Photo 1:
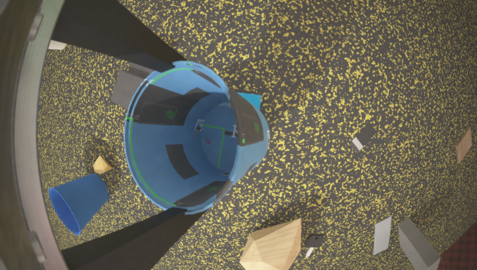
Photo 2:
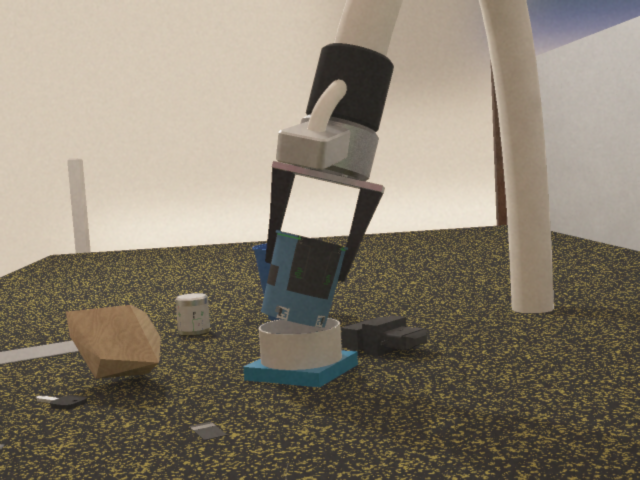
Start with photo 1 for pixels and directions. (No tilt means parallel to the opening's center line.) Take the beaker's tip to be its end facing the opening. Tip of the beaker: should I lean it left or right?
Left.

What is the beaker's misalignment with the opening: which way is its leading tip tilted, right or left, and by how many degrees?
Right, 13 degrees

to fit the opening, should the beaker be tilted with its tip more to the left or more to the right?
left

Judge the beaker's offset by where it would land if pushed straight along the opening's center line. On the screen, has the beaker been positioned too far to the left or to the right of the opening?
It has been positioned too far to the right.

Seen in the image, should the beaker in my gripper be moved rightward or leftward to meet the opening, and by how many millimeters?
Leftward, 20 mm

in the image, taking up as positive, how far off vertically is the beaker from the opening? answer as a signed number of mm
+4 mm

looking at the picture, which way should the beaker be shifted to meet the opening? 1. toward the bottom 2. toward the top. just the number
1

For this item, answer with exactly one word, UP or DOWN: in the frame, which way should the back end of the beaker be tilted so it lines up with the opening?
DOWN

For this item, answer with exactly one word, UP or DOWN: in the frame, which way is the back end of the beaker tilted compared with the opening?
UP

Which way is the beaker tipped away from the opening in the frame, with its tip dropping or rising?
dropping
